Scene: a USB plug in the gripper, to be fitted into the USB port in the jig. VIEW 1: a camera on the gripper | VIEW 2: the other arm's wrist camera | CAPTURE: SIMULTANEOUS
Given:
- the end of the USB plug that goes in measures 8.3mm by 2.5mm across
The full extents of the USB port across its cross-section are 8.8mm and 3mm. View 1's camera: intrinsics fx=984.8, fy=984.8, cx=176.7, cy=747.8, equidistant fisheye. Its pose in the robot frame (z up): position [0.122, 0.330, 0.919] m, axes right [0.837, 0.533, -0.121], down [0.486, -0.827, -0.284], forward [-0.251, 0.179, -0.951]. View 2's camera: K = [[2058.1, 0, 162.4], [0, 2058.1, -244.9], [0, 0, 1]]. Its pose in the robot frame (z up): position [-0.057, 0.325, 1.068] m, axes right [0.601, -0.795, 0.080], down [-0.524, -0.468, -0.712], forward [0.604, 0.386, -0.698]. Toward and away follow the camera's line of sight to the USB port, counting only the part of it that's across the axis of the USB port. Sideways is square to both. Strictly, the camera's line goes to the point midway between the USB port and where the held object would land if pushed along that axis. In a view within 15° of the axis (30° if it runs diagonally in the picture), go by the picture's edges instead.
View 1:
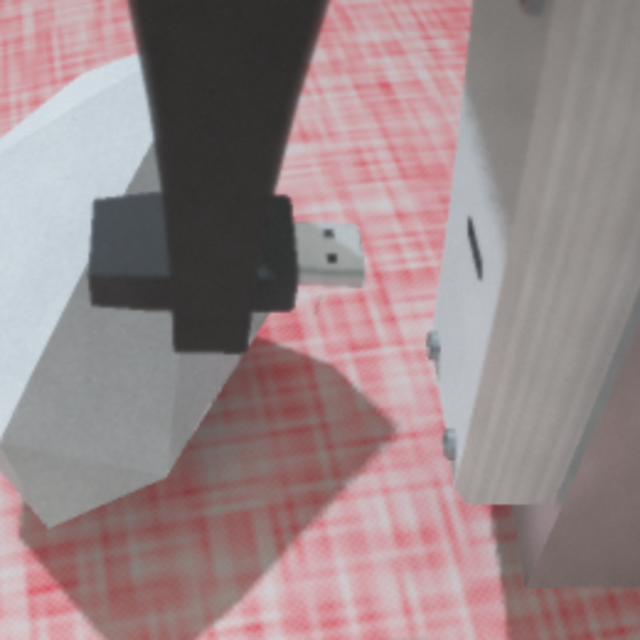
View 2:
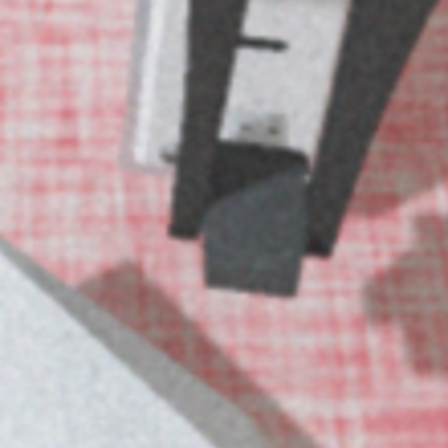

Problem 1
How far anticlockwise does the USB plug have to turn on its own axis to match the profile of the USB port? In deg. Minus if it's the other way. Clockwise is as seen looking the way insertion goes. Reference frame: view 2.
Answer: 2

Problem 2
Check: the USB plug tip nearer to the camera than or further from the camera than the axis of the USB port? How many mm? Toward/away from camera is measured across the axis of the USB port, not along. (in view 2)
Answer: 0.3 mm further

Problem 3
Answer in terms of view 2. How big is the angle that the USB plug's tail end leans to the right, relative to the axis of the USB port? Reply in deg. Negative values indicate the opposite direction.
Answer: 1

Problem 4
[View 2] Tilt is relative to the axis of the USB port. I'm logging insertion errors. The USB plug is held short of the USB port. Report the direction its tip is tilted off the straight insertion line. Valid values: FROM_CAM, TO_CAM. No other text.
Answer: FROM_CAM

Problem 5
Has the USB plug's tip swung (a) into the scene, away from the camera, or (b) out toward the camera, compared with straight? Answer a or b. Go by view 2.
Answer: a
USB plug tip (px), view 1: (361, 255)
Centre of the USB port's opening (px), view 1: (474, 248)
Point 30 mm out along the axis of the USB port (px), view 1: (184, 257)
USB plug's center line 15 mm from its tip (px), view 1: (213, 250)
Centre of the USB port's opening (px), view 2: (257, 43)
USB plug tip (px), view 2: (259, 116)
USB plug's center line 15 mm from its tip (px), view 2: (255, 204)
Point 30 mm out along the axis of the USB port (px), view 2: (246, 231)
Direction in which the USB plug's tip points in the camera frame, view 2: [0.07, -0.60, 0.80]
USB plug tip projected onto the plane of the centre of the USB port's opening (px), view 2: (263, 45)
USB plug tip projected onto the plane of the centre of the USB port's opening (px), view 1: (476, 255)

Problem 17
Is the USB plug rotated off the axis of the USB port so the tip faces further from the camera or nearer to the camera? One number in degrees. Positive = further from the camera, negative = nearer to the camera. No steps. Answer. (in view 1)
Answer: 5

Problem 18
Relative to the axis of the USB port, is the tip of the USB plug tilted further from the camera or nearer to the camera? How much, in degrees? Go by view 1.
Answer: 5 degrees further
